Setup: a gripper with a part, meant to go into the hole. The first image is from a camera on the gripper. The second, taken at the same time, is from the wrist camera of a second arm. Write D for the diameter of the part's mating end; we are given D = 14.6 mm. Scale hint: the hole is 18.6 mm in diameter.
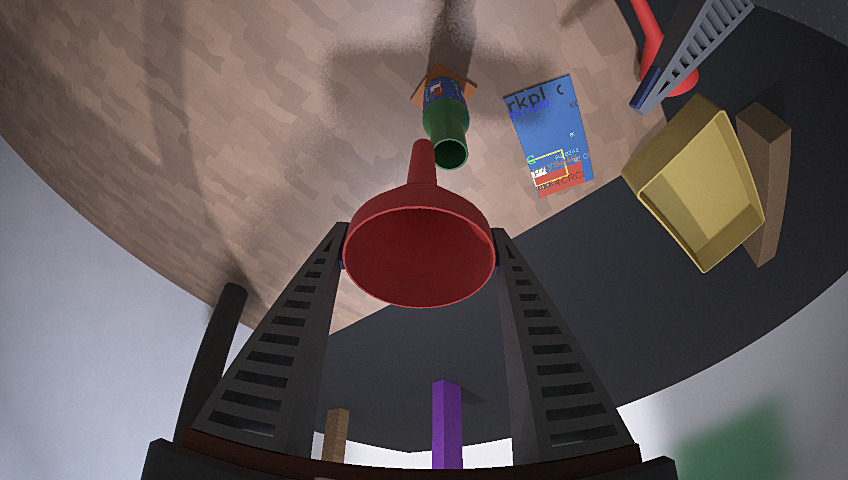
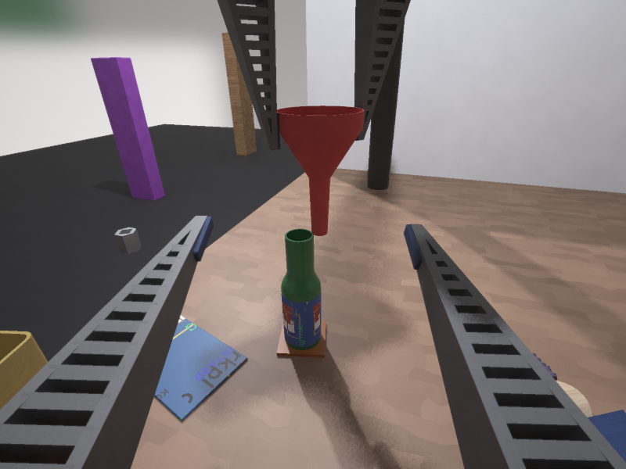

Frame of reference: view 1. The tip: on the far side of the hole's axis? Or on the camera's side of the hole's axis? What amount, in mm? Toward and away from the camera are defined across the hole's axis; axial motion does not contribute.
5.0 mm to the camera's side
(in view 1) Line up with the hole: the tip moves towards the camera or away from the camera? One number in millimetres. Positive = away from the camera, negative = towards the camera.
5.0
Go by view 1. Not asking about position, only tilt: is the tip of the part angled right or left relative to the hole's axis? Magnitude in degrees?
0°
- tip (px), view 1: (423, 147)
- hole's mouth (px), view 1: (449, 154)
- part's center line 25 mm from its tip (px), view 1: (422, 172)
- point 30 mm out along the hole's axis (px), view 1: (452, 186)
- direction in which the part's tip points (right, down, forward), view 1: [0.02, -0.71, 0.71]
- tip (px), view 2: (319, 232)
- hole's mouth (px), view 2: (299, 234)
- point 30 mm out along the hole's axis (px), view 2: (297, 196)
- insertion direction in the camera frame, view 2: [0.01, 0.88, 0.47]
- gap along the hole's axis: 0.4 mm
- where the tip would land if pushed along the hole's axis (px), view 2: (319, 232)
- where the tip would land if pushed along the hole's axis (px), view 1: (423, 147)
